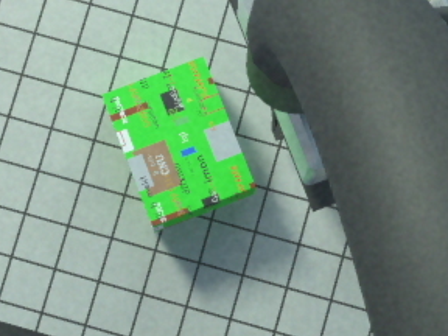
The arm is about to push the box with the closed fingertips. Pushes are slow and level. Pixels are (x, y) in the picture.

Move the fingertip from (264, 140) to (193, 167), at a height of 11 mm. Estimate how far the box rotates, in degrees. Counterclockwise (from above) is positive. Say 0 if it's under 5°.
-20
